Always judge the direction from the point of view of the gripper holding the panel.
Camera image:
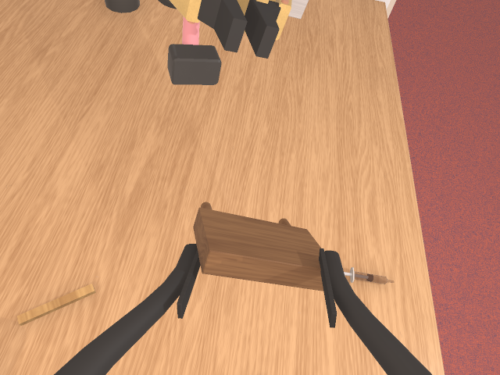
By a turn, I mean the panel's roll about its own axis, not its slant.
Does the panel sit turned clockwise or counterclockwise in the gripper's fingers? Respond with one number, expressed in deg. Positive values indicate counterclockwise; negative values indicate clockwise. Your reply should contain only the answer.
-18
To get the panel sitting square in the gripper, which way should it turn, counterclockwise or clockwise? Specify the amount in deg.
counterclockwise, 18°
